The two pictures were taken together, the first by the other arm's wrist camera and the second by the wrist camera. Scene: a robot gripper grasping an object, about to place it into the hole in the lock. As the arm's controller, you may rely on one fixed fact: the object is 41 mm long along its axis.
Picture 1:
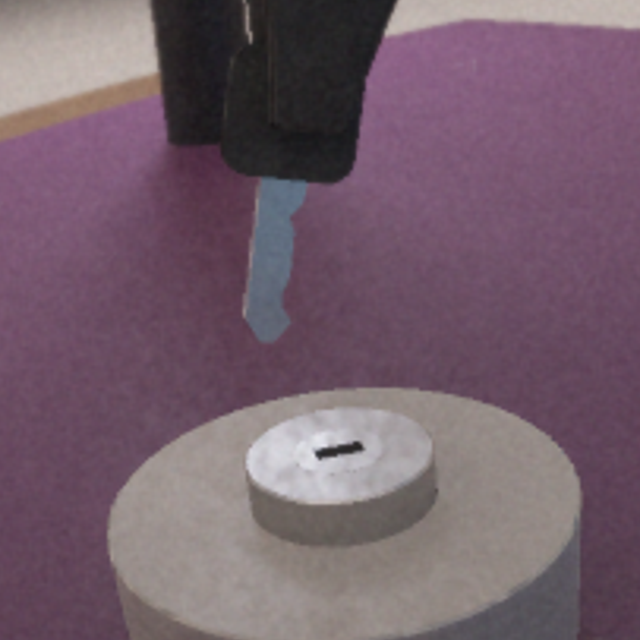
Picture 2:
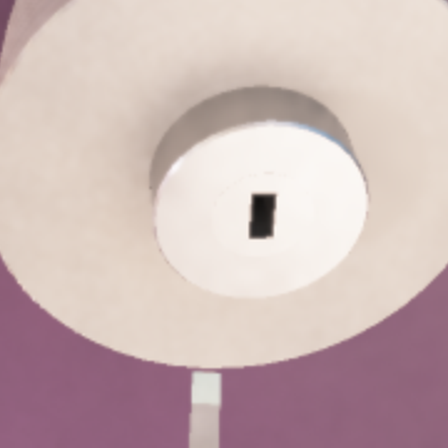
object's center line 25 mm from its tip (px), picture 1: [286, 160]
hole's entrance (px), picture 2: [262, 215]
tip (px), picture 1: [265, 339]
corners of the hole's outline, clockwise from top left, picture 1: [312, 450], [360, 441], [365, 451], [317, 460]
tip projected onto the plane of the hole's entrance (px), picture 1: [277, 433]
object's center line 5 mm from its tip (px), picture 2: [205, 418]

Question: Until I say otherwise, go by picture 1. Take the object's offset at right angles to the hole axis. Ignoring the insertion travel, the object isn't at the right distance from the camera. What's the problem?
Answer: It's too far from the camera.

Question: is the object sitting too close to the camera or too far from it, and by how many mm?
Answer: too far from the camera, 7.2 mm
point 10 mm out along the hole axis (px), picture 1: [332, 386]
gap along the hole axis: 14.9 mm

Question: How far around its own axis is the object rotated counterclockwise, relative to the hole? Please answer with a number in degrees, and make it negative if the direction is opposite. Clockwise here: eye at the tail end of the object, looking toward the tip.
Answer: 0
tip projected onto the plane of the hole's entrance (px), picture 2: [192, 266]

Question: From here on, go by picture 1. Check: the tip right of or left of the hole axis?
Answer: left

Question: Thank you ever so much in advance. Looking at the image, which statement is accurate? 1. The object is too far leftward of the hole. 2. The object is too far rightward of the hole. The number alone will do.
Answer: 1
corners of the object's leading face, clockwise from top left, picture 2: [193, 371], [219, 373], [219, 390], [192, 389]
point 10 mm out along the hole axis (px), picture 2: [279, 284]

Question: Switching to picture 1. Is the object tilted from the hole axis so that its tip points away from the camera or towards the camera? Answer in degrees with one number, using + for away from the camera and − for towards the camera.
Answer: -11

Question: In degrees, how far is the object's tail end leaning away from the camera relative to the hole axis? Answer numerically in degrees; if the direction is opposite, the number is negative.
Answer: 11
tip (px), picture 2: [206, 381]
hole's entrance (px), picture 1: [338, 450]

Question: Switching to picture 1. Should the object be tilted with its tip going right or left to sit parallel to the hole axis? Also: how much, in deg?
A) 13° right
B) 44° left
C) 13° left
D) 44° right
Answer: A

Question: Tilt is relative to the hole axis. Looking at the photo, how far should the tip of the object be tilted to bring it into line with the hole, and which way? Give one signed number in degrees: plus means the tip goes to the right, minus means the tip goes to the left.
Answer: 13°

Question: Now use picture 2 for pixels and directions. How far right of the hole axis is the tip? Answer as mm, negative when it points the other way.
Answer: -9.5

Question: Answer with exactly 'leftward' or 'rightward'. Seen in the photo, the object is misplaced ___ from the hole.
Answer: leftward
